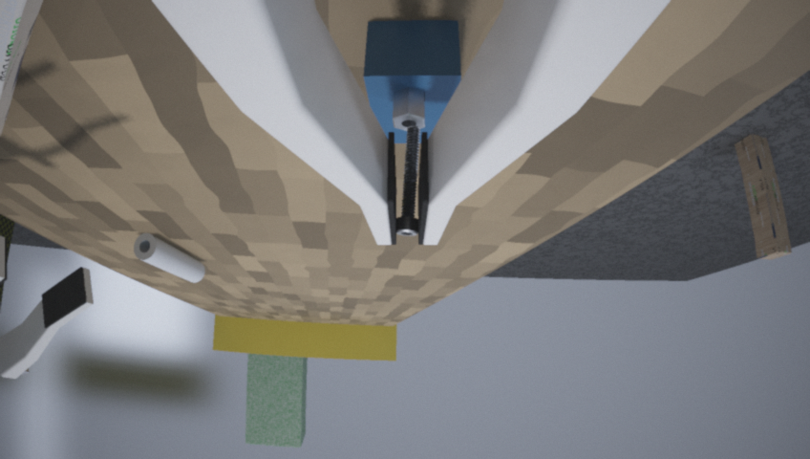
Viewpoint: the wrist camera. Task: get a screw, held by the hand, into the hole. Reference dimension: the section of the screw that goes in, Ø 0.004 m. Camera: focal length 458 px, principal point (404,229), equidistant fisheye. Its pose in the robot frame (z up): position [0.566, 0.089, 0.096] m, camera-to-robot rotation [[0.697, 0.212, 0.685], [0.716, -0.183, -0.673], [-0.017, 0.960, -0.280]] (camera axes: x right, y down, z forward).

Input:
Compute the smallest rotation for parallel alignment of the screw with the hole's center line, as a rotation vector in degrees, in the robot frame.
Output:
[-5, -1, 0]

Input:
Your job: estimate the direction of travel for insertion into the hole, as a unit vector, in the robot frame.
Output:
[0.00, 0.00, -1.00]

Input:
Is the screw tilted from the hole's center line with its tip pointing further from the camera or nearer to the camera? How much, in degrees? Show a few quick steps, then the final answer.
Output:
Tip at (413,128)
30 mm back along its center line: (407,229)
If it were straight, that would be at (412,227)
The difference has a component of 2.1 px further from the camera
At about 1.05 px/mm, that's 2.1 / 1.05 = 2.0 mm
Its back end leans asin(2.0 / 30) = 4° that way, so its tip points nearer to the camera
Final answer: nearer, 4°

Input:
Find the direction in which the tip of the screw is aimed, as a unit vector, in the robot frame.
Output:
[-0.01, 0.08, -1.00]

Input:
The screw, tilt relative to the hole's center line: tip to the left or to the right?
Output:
right

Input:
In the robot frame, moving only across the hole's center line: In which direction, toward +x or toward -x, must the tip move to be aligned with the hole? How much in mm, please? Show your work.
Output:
Move to the right ≈ -1.4 mm, along [0.69, 0.72, 0.00]
Move further from the camera ≈ -0.2 mm, along [0.72, -0.69, 0.00]
x: -1.4 × 0.69 + -0.2 × 0.72 = -1.1 mm
Final answer: -x, 1.1 mm

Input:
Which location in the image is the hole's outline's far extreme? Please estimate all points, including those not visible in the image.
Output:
(408,127)

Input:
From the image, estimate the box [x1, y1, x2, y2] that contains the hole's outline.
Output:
[401, 120, 416, 127]

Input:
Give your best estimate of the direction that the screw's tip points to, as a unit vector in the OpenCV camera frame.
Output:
[0.07, -0.97, 0.22]

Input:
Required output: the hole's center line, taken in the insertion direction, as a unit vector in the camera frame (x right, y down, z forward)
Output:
[0.02, -0.96, 0.28]

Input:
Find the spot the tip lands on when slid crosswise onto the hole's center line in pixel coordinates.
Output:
(408,127)

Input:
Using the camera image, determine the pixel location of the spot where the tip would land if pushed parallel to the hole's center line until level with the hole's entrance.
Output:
(413,124)
